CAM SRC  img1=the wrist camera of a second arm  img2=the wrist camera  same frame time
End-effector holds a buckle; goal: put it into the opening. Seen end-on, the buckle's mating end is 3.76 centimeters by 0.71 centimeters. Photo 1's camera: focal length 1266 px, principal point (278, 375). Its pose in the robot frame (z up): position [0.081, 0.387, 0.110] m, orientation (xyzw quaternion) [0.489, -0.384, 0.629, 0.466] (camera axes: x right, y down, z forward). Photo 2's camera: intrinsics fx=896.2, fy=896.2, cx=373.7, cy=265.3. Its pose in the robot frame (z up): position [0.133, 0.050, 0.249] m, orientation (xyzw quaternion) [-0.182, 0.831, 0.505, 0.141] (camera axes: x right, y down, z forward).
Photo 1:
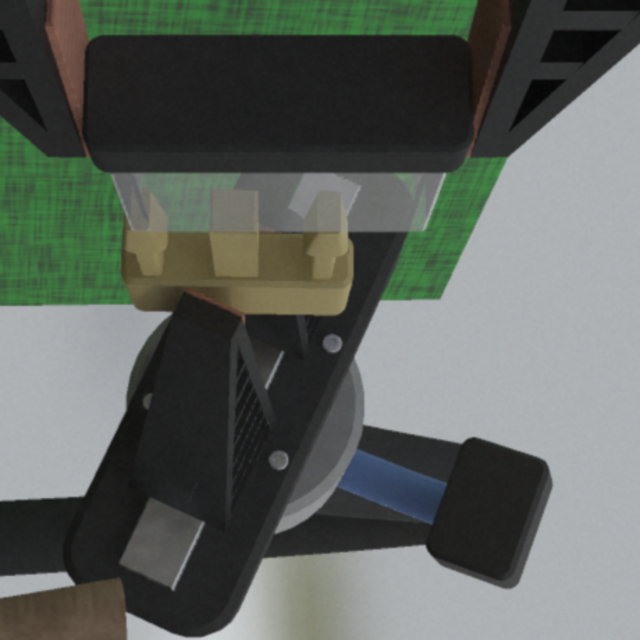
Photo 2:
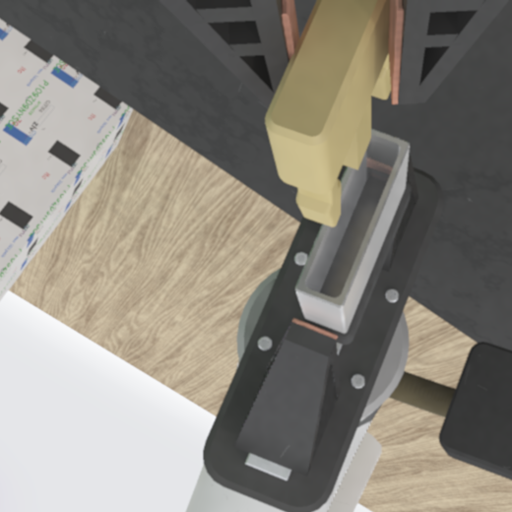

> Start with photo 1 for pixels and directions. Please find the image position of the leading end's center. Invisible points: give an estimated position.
(233, 210)
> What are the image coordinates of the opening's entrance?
(278, 194)
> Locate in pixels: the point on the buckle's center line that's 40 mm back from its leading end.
(238, 277)
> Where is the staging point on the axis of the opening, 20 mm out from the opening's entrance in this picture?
(278, 235)
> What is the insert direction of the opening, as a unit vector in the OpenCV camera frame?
[0.00, -0.19, -0.98]
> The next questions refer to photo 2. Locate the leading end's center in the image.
(348, 149)
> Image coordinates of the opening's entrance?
(353, 214)
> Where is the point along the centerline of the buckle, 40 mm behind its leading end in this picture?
(342, 49)
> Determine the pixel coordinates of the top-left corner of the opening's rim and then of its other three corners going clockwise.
(367, 132), (402, 145), (338, 300), (302, 286)
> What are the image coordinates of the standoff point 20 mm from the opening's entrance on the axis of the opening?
(351, 181)
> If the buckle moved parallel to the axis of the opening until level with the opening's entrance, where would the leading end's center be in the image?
(350, 181)
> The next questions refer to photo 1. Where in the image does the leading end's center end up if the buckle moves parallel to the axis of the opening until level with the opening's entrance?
(229, 170)
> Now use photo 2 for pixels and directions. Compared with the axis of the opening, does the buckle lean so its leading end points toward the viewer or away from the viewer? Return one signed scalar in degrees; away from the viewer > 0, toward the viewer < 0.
-0.6
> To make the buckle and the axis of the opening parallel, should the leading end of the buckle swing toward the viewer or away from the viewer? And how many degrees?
Away, 0.6 degrees
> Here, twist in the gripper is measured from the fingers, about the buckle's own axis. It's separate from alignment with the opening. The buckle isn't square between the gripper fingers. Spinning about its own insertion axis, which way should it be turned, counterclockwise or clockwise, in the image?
counterclockwise
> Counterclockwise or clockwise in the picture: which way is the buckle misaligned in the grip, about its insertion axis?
clockwise
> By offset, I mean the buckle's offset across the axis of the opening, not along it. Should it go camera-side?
Yes.
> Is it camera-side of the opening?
No.
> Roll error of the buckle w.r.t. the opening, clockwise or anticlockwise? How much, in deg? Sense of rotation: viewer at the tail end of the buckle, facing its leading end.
Anticlockwise, 1.0 degrees
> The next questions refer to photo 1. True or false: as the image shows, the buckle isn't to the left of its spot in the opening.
False
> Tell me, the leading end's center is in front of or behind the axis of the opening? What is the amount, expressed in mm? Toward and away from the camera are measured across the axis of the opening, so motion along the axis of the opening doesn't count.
Behind, 4 mm
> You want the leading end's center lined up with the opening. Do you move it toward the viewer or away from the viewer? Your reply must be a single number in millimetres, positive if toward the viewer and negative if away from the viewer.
4
